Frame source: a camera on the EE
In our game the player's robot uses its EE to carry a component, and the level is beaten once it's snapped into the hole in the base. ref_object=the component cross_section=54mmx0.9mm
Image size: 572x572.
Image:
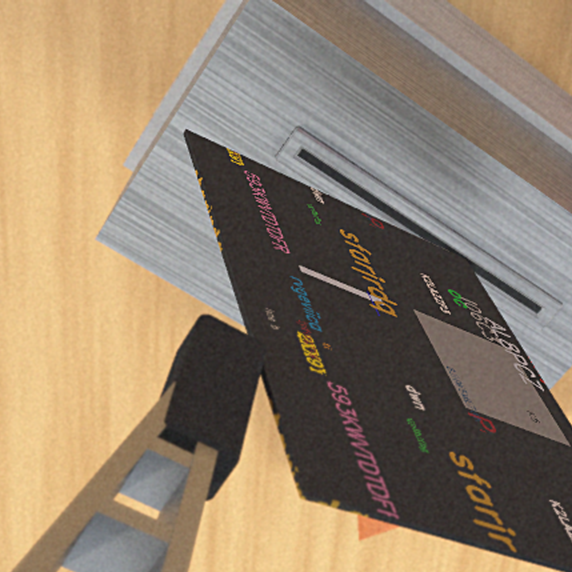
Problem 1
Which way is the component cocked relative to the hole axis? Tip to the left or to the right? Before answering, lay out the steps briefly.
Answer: Tip at (335, 200)
50 mm back along its center line: (422, 371)
If it were straight, that would be at (306, 361)
The difference has a component of 116.6 px to the right
At about 7.72 px/mm, that's 116.6 / 7.72 = 15.1 mm
Its tail end leans asin(15.1 / 50) = 18° that way, so its tip points to the left
So: left
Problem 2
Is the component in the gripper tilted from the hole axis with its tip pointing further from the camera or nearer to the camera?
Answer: nearer
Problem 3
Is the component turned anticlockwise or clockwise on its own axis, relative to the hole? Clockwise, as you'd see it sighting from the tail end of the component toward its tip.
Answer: anticlockwise
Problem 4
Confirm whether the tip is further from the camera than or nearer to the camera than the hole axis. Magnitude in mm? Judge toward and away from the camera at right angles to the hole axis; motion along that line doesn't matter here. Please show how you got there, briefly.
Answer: Tip at (335, 200), hole at (425, 236)
Gap along the axis ≈ 18.7 mm
Pushed straight in, it lands at (344, 157)
Its miss has a component of 68.7 px nearer to the camera
Scale that way ≈ 5.06 px/mm
Offset = 68.7 / 5.06 = 13.6 mm
So: nearer, 13.6 mm
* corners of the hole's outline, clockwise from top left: (305, 151), (540, 307), (534, 313), (300, 158)
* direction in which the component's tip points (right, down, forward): [-0.35, -0.57, 0.74]
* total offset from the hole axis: 21.0 mm
